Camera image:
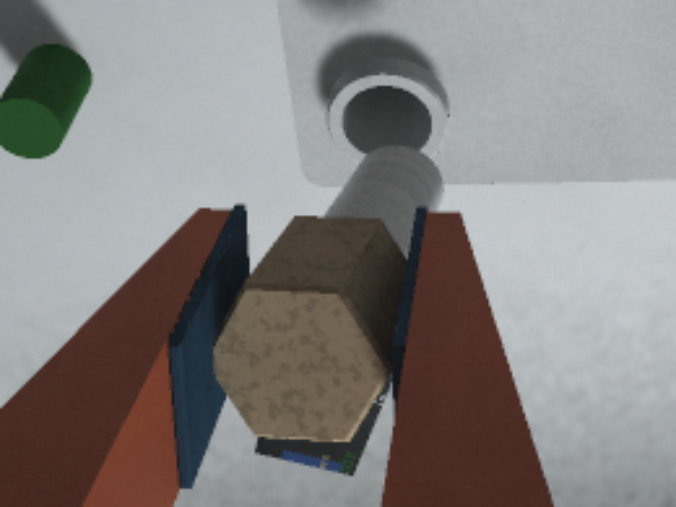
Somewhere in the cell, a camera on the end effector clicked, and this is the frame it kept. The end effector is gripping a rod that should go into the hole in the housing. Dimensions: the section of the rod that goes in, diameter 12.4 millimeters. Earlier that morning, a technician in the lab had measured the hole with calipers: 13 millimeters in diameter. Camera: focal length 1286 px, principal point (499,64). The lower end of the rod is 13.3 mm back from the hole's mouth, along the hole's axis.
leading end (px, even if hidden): (400,184)
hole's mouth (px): (387,123)
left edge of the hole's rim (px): (342,117)
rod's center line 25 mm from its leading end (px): (357,259)
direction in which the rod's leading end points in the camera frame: [0.13, -0.26, 0.96]
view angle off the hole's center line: 35°
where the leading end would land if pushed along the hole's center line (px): (408,128)
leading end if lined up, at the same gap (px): (378,180)
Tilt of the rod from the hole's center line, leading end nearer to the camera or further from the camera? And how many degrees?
16° further
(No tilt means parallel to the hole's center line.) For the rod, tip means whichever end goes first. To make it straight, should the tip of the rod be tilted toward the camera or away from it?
The tip should be tilted 16° toward the camera.
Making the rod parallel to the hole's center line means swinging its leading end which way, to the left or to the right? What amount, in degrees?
9° left
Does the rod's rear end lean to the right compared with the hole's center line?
no
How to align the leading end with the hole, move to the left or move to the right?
left
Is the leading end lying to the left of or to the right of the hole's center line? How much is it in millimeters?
3.1 mm right
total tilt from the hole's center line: 18°
